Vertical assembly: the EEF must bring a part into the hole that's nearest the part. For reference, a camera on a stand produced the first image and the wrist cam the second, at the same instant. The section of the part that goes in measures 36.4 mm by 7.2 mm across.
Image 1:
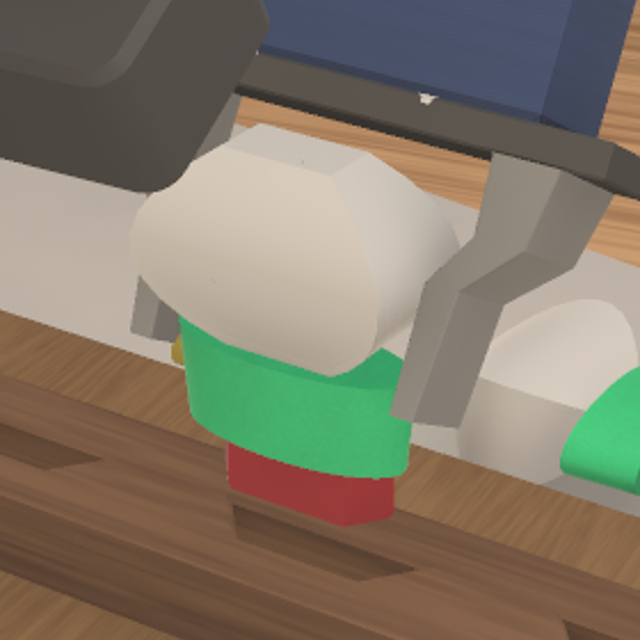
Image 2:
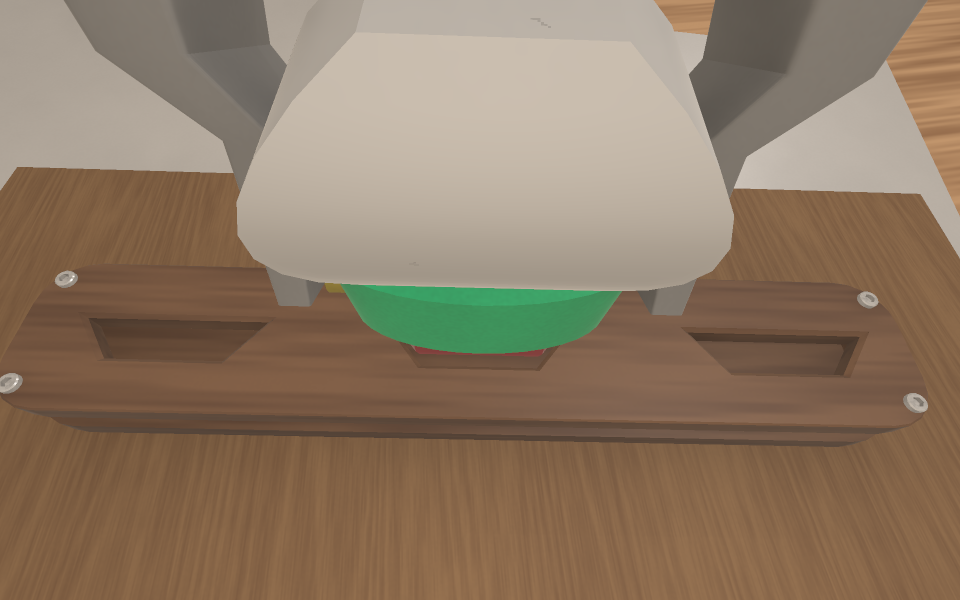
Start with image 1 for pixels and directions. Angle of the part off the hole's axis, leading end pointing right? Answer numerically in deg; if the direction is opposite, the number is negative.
0.0
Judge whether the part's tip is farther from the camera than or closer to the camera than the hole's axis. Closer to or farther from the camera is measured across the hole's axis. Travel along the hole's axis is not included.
Closer
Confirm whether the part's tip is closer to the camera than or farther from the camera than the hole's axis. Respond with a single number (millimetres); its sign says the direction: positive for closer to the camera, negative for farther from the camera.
4
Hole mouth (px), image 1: (311, 544)
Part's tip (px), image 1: (297, 499)
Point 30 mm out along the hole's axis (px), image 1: (310, 401)
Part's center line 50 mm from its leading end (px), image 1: (295, 240)
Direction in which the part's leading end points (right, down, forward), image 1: [-0.04, 0.77, 0.64]
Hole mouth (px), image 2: (479, 345)
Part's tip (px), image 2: (479, 339)
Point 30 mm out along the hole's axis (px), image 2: (482, 273)
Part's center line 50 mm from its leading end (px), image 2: (487, 146)
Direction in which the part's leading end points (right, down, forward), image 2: [-0.03, 0.50, 0.87]
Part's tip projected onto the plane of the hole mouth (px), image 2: (478, 362)
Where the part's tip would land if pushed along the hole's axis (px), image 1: (297, 554)
